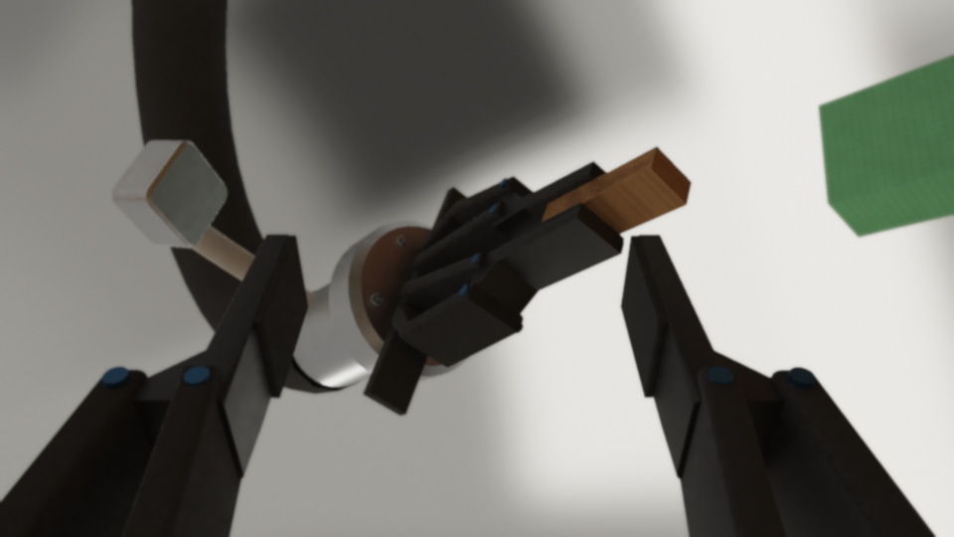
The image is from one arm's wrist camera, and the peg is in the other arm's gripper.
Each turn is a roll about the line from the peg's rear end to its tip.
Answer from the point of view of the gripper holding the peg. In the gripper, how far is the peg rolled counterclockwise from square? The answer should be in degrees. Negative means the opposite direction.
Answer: +4
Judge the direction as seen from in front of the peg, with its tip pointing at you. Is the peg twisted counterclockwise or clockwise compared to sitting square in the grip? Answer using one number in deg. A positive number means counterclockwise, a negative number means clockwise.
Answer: -4
